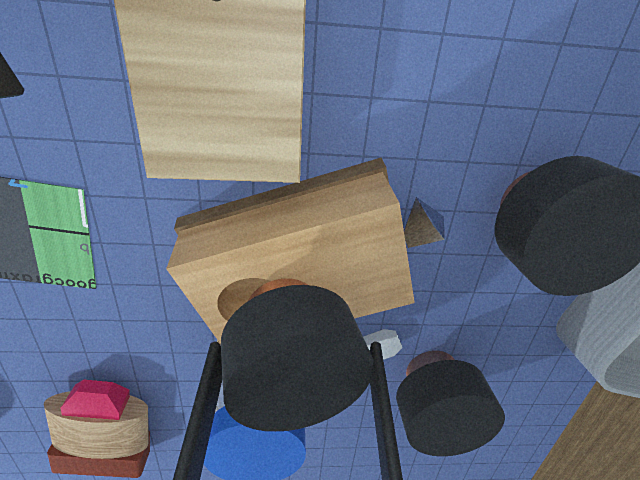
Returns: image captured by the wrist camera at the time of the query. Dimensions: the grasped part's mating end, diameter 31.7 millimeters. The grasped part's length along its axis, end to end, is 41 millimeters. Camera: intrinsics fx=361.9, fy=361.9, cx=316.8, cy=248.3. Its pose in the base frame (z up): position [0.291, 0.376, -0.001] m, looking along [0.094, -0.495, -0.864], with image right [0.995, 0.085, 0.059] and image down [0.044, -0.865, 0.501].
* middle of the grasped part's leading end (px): (281, 305)
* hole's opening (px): (254, 305)
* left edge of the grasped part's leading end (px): (246, 309)
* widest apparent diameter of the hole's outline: 74 px
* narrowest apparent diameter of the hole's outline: 51 px
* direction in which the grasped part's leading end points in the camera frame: [-0.25, -0.56, 0.79]
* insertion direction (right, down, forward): [-0.10, -0.61, 0.79]
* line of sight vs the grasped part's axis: 44°
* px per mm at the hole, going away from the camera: 1.6
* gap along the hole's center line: 2.6 mm
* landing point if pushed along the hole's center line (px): (281, 301)
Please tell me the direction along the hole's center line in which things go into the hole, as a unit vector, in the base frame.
[-0.05, 0.13, -0.99]
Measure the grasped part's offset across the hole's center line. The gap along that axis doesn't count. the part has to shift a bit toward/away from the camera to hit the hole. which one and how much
away, 2.3 mm
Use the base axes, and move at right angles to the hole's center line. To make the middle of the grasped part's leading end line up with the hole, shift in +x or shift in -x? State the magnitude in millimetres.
-x, 11.6 mm
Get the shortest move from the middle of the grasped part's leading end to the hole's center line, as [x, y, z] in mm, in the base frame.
[-11.6, -2.4, 0.3]
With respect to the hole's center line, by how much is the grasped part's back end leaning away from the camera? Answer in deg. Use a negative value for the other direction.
-3
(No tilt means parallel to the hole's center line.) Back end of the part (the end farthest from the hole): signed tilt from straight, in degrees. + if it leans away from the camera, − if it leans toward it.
-3°
